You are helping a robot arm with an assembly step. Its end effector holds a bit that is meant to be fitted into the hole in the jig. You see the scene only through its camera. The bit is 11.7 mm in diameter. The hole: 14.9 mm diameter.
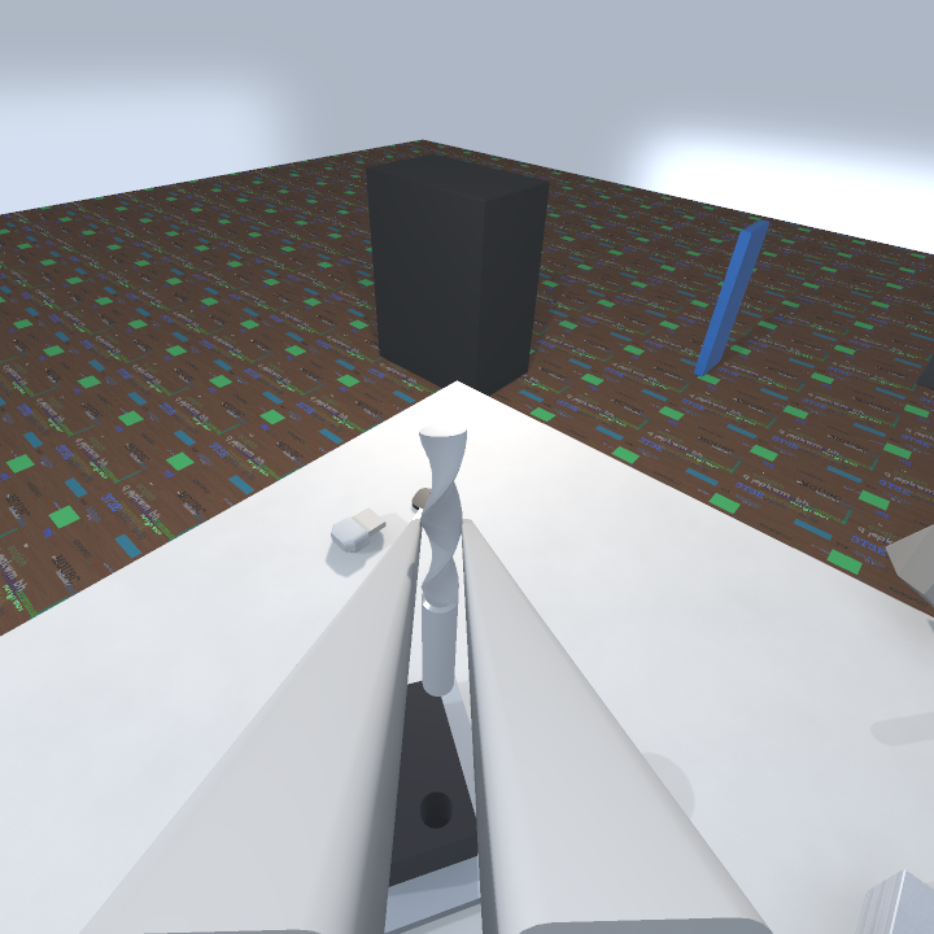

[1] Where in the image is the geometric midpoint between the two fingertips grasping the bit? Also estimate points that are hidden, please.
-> (441, 524)

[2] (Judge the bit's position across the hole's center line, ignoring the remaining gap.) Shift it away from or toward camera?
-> Toward

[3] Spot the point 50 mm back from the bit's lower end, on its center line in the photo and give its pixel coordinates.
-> (439, 599)

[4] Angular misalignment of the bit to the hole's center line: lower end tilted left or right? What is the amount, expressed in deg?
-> left, 1°

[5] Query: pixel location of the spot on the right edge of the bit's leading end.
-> (450, 683)

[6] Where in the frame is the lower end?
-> (438, 683)

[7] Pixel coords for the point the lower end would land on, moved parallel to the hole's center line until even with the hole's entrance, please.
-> (438, 774)

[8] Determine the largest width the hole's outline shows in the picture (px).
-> 37 px

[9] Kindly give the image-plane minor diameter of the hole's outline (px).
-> 33 px

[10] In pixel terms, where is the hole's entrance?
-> (436, 809)

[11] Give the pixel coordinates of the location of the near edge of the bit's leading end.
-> (438, 695)
